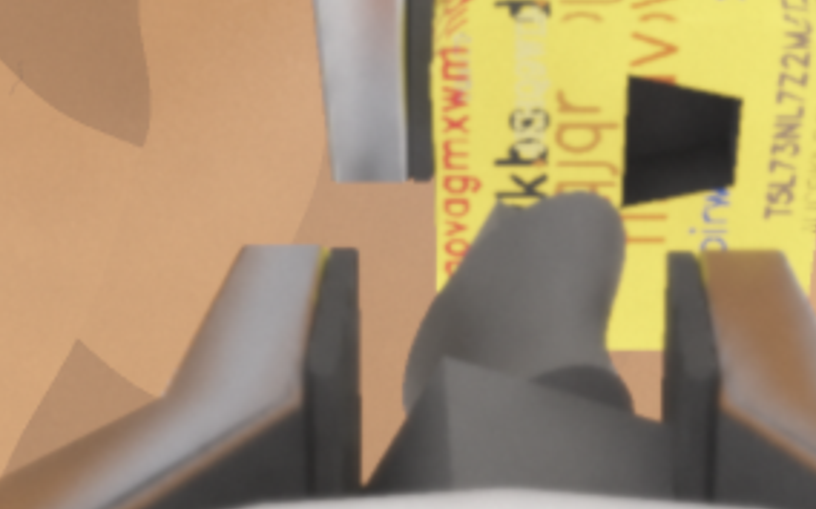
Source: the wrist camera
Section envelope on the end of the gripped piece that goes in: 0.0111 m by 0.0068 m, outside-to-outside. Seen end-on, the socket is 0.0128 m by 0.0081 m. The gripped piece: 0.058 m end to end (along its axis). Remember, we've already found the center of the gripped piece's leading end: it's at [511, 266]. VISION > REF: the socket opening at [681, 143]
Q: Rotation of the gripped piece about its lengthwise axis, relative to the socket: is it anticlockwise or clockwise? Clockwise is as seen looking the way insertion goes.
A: Clockwise
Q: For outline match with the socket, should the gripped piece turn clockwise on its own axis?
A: No
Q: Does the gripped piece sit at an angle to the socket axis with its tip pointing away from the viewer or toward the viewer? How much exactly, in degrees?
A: 0 degrees
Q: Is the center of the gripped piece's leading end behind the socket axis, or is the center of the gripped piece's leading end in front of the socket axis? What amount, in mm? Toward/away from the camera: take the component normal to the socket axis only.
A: In front, 2 mm
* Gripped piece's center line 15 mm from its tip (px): [510, 446]
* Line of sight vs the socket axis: 42 degrees
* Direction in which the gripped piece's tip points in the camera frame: [0.01, -0.64, 0.76]
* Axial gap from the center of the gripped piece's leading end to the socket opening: 13 mm
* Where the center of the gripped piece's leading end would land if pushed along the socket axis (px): [510, 131]
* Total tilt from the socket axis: 1 degree
